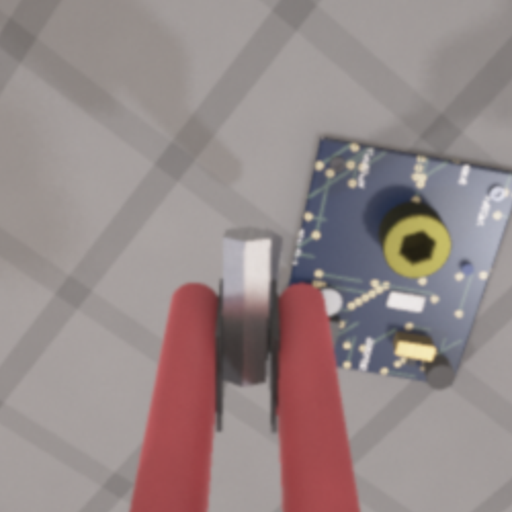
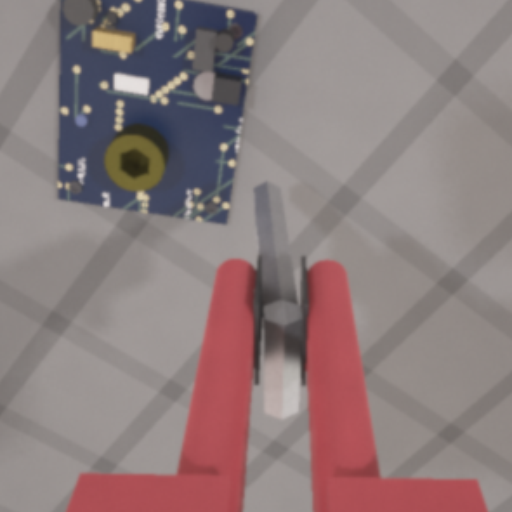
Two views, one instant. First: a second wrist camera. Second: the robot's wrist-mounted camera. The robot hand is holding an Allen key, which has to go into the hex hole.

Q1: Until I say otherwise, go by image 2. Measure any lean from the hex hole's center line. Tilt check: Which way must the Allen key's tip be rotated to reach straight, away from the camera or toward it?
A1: The tip must be rotated 3° away from the camera.
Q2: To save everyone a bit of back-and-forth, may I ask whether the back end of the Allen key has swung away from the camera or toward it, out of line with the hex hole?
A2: Away
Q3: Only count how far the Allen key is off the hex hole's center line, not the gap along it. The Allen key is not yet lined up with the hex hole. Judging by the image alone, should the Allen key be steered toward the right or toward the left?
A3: Toward the left
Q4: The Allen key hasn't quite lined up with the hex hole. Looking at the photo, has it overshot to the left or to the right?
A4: It has overshot to the right.
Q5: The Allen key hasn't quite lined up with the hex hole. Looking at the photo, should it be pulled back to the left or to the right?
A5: It should be pulled back to the left.
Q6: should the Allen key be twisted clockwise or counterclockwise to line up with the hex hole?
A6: clockwise
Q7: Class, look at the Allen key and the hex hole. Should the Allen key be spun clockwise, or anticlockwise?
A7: clockwise
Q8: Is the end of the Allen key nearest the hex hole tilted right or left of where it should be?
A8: left
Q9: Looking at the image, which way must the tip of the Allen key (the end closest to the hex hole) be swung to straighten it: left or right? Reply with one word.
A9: right
